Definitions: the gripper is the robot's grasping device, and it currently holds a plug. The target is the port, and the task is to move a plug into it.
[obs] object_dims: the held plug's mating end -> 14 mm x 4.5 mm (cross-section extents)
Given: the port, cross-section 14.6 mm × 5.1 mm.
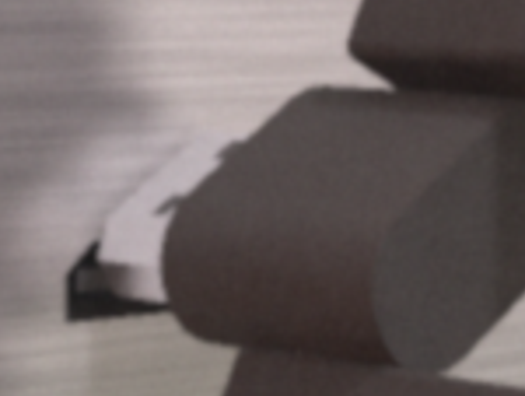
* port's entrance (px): (152, 275)
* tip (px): (167, 201)
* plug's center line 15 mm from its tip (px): (332, 219)
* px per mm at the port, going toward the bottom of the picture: 15.7
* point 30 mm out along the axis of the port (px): (496, 314)

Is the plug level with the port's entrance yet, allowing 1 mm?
yes
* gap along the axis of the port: 0.3 mm
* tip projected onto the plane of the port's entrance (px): (164, 201)
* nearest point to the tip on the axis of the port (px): (154, 275)

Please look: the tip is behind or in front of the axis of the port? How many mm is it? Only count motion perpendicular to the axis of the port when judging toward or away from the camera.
0.5 mm behind

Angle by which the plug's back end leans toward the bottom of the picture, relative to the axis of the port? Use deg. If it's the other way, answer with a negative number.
1

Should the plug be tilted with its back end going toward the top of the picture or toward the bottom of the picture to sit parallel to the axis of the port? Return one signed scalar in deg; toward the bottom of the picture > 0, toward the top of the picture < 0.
-1

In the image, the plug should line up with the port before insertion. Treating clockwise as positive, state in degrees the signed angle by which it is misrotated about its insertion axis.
-32°

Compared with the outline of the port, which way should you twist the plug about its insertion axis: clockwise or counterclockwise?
Twist it clockwise.
